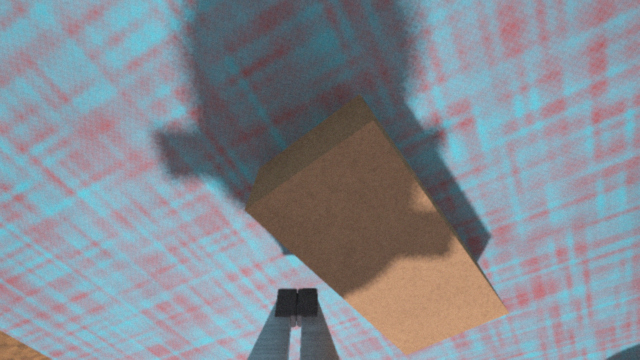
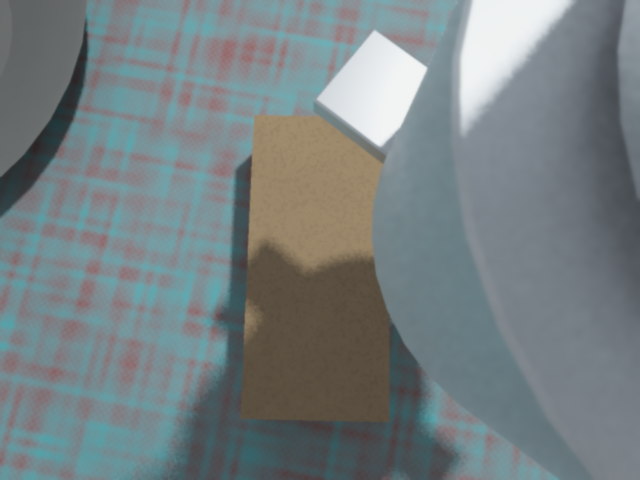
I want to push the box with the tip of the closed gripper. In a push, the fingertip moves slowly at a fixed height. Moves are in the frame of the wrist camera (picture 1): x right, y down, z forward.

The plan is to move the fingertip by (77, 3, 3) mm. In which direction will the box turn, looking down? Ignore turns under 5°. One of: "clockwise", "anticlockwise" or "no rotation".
anticlockwise
